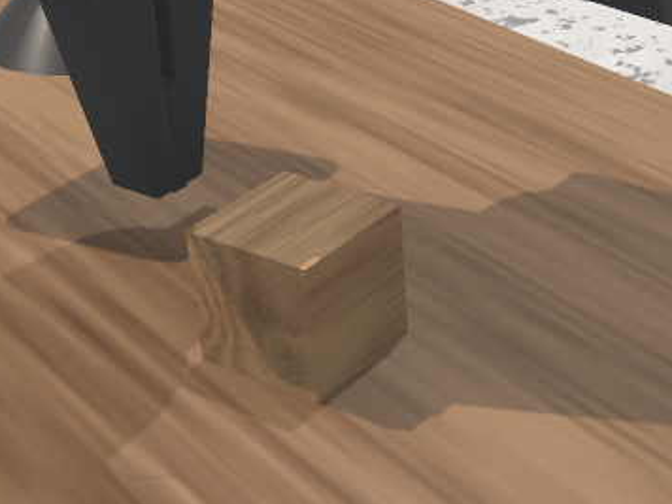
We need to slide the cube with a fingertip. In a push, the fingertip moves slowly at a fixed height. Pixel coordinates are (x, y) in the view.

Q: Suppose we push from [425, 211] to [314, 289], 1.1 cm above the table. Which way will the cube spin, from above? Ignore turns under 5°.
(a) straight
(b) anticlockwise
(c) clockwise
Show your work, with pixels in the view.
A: In the view, it goes mostly left.
The center of mass is at [300, 283]. Projected to the push's height, it's at [301, 298].
The push's line passes through the center of mass.
Pushing left, through the center of mass, slides it with almost no turn.
Answer: a
